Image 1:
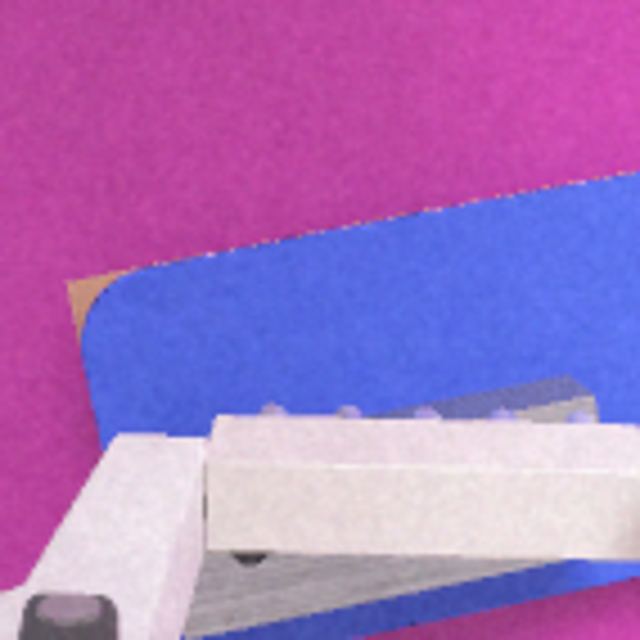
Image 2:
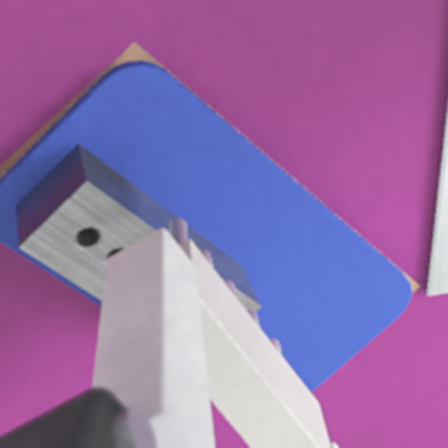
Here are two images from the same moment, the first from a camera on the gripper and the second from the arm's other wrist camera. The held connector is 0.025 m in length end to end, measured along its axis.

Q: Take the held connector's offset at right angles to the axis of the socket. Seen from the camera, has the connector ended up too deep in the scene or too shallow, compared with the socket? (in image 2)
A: Too shallow

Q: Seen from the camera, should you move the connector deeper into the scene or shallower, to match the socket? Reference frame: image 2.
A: Deeper

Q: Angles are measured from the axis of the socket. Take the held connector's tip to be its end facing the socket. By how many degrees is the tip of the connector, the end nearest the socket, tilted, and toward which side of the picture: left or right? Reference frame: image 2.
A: 10° to the right

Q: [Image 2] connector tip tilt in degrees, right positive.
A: 10

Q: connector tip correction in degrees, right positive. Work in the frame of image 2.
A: -10

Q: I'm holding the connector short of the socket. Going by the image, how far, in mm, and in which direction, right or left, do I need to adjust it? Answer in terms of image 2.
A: 13 mm, left

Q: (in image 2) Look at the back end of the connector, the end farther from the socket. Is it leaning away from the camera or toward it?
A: Toward it

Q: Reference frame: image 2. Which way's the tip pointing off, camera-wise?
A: Away from the camera.

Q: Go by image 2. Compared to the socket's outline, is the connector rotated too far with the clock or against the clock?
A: with

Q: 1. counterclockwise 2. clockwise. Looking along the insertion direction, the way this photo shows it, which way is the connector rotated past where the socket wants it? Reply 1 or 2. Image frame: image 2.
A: 2
